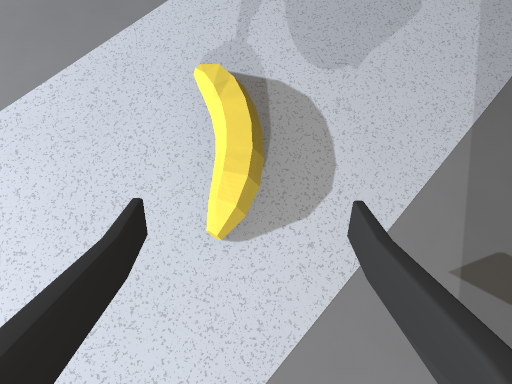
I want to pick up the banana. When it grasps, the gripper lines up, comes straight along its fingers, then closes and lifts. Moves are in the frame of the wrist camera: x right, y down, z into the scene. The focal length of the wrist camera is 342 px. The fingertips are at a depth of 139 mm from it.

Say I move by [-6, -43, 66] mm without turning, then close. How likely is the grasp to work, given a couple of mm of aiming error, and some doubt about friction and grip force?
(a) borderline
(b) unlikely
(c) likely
b

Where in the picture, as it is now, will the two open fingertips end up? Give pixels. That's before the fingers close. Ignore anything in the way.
[171, 137] and [309, 140]

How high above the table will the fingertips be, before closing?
38 mm
